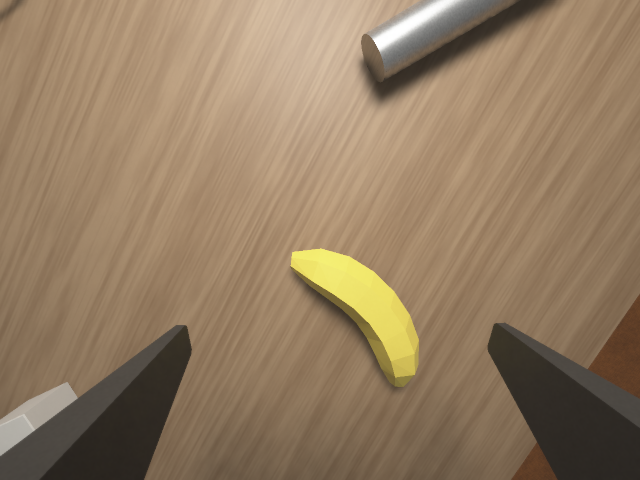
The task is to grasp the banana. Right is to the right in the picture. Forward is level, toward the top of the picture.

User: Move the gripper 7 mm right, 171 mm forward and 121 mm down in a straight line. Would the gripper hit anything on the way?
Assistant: Yes.
